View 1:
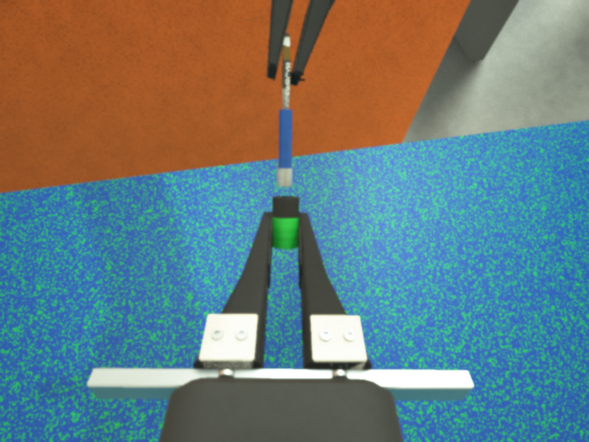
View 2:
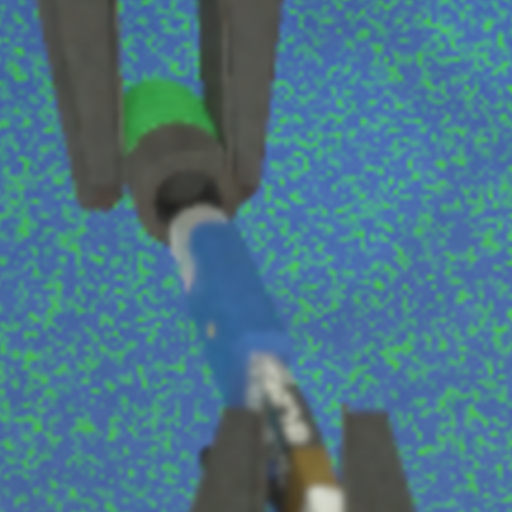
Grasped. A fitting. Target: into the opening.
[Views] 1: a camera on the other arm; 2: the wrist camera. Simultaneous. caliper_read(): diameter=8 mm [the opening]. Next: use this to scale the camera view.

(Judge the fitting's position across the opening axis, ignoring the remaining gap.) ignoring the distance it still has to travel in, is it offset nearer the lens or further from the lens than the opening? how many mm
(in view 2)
further from the lens, 2.0 mm
